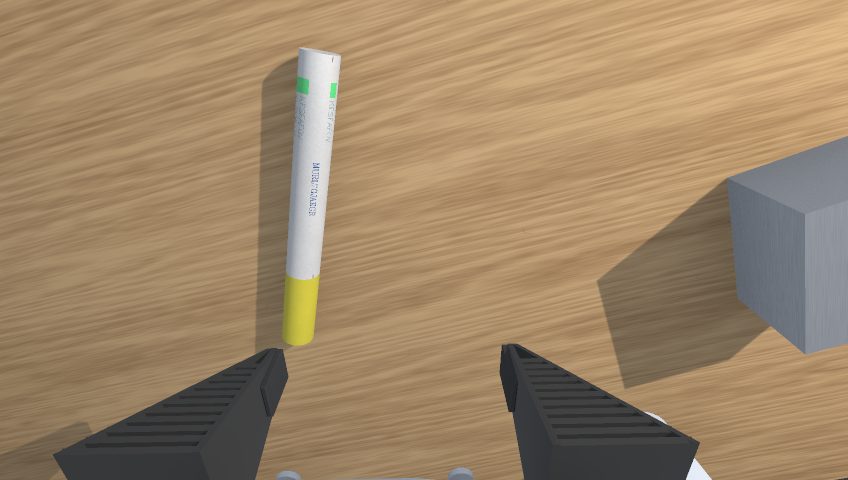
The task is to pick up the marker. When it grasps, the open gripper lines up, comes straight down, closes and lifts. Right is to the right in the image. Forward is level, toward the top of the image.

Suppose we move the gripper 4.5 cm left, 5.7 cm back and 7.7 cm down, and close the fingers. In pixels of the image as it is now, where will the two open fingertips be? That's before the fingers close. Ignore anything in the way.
(259, 345) and (386, 342)

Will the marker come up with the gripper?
No.
